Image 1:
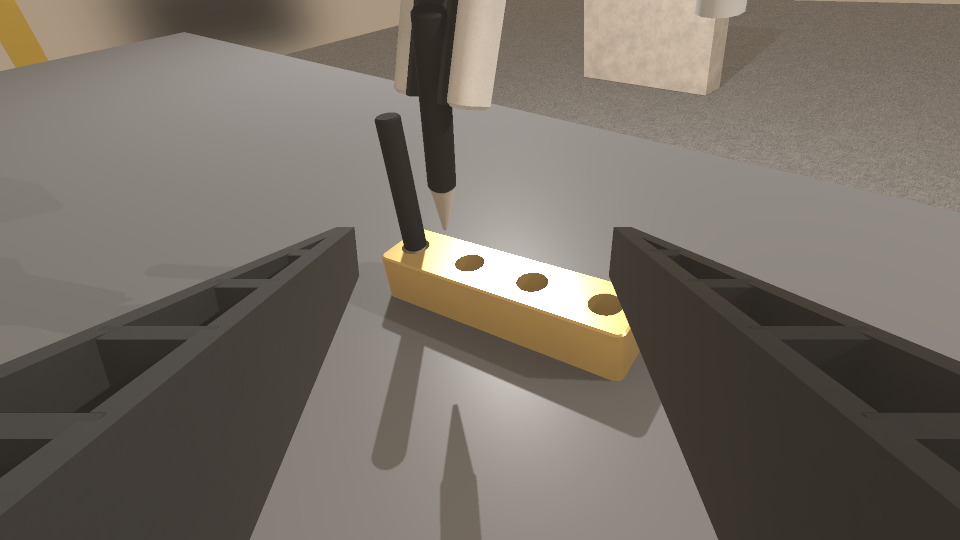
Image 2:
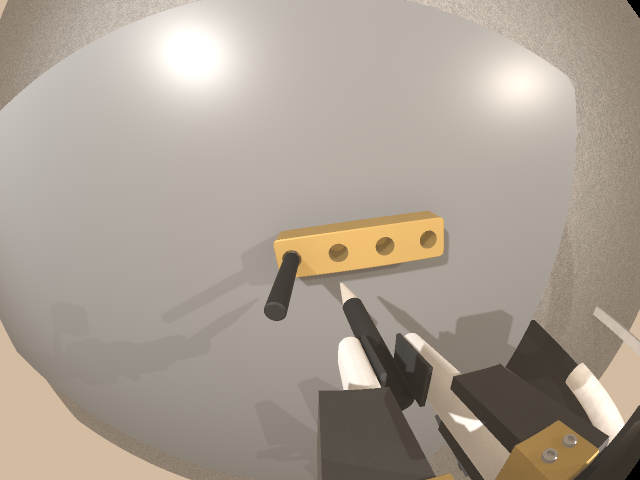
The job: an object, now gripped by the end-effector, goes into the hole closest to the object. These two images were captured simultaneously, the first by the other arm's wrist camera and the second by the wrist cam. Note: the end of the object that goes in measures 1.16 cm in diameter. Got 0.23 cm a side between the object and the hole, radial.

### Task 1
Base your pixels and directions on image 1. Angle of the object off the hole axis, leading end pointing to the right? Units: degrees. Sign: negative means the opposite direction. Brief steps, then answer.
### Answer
Leading end at [445, 228]
50 mm back along its center line: [438, 140]
If it were straight, that would be at [427, 131]
The difference has a component of 9.2 px to the right
At about 2.31 px/mm, that's 9.2 / 2.31 = 4.0 mm
Its rear end leans asin(4.0 / 50) = 5° that way, so its leading end points to the left
Answer: -5
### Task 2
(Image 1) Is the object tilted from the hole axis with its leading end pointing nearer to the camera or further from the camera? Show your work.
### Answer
If it were straight, the object would be seen about 60° from end-on
It's seen about 49° from end-on
Its rear end leans 60 - 49 = 11° nearer to the camera, so its leading end points further from the camera
Answer: further
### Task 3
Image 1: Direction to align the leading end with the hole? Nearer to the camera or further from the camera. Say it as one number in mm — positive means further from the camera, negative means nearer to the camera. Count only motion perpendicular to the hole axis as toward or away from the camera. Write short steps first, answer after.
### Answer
Image 1: leading end at [445, 228], hole at [469, 262]
Image 2: leading end at [341, 284], hole at [338, 253]
Let g be the gap along the axis, d the offset away from image 1's camera, and s the offset to the right in image 1
s ≈ -9.6 mm
In image 1 it looks 18.6 mm out along the axis: 0.83 g + 0.56 d + 0.01 s = 18.6
In image 2 it looks 22.9 mm out along the axis: 0.37 g - 0.7 d - 0.62 s = 22.9
Solving: g = 28.6 mm, d = -9.1 mm
Answer: +9.1
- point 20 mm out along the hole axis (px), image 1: [464, 231]
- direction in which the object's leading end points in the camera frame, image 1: [0.00, 0.70, 0.71]
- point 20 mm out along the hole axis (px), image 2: [339, 262]
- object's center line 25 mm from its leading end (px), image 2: [351, 303]
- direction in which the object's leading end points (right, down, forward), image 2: [-0.15, -0.36, 0.92]
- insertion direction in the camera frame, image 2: [0.06, -0.31, 0.95]
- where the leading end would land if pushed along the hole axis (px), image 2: [339, 267]
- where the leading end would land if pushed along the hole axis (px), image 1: [453, 275]
